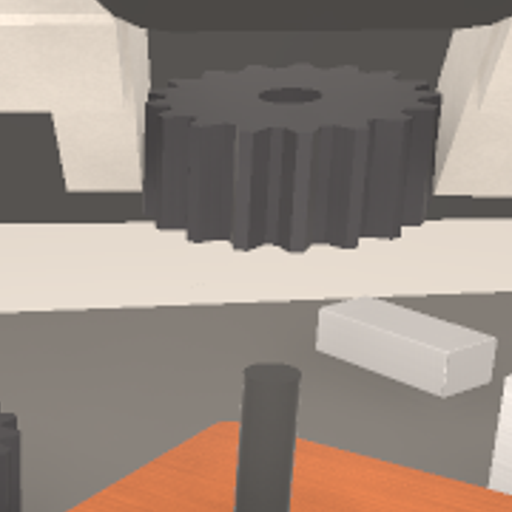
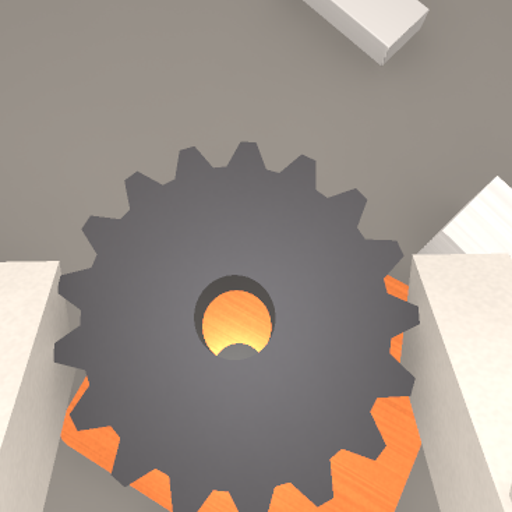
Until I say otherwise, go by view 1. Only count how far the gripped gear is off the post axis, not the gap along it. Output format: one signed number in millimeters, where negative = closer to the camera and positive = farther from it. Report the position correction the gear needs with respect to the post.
-5
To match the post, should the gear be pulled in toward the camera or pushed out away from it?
Pulled in
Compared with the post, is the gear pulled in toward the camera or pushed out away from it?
Pushed out
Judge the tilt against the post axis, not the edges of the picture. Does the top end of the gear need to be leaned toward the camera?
No
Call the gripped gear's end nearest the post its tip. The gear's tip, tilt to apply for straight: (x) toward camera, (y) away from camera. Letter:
x
